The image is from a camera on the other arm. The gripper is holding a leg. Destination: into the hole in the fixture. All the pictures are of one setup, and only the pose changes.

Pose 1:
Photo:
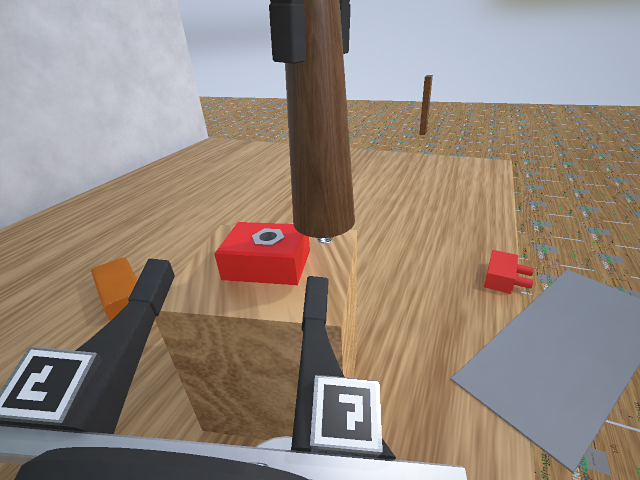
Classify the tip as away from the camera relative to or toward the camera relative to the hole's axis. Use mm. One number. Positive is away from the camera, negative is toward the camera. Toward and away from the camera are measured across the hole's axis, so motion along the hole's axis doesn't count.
-10.1
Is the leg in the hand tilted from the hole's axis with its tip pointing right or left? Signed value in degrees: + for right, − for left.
0

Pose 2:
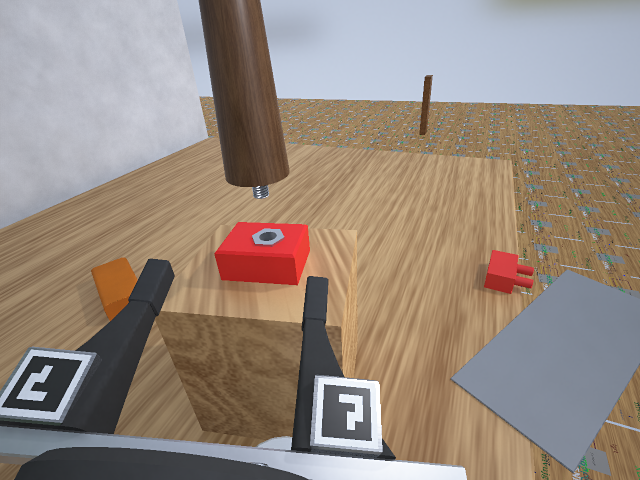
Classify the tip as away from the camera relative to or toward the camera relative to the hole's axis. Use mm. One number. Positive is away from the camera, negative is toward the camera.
0.0
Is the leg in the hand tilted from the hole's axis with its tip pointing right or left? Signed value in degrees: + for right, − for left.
0

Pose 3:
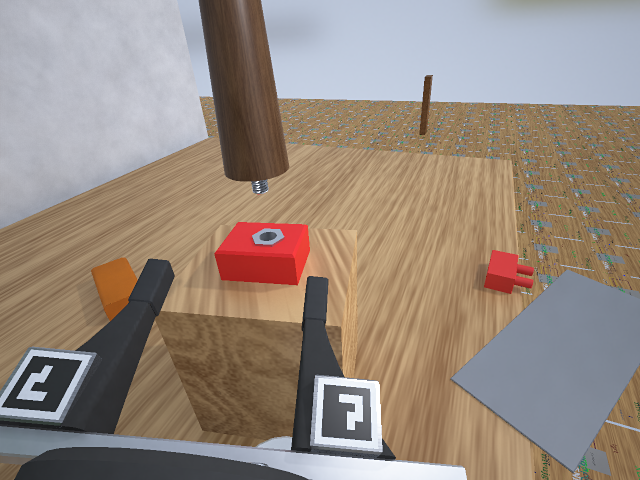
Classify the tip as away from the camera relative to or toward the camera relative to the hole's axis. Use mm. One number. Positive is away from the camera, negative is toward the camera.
0.1
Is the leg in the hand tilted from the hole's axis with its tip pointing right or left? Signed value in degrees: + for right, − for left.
0

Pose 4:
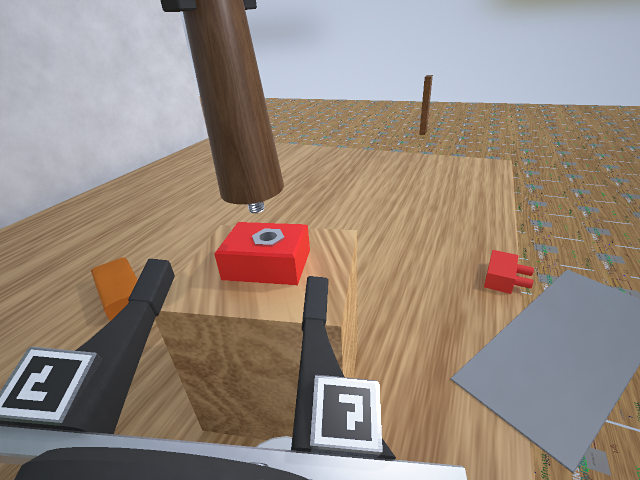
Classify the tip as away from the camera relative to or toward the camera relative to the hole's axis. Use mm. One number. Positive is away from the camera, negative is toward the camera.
-2.0
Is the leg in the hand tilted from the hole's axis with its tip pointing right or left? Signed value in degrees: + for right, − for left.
2

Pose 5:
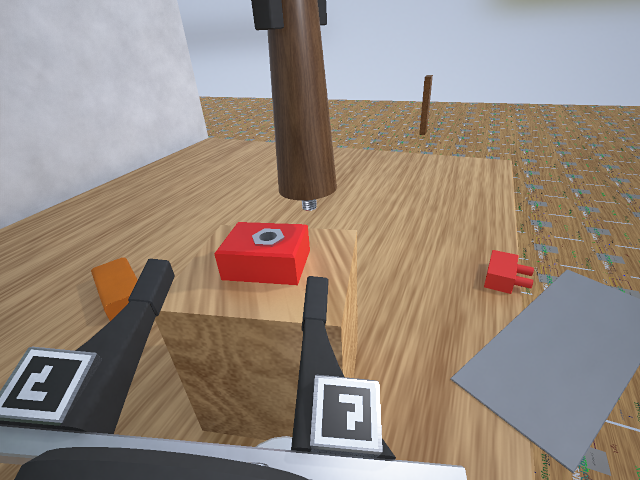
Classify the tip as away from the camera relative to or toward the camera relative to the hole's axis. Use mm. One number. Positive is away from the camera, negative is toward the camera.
7.5
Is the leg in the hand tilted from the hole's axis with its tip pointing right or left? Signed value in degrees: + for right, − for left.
0

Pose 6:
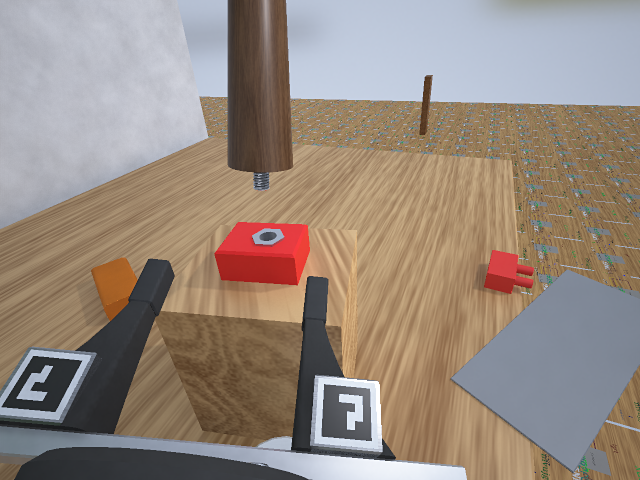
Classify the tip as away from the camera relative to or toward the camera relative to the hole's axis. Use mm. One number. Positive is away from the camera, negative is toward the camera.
-1.2
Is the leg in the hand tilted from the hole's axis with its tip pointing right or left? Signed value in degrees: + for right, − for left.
-8

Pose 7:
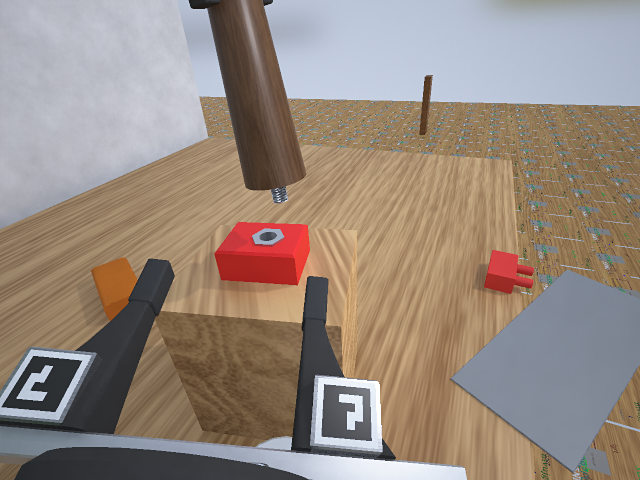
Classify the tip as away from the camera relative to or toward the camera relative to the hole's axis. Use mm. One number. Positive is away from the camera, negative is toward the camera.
0.0
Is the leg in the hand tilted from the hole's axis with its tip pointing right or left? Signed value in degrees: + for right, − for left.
5

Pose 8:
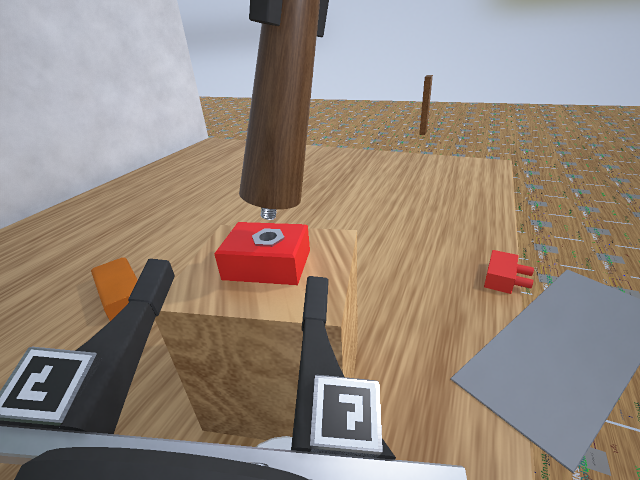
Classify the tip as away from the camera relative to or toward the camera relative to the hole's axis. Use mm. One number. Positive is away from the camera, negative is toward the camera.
-0.5
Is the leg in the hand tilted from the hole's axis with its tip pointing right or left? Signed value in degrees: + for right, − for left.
-14
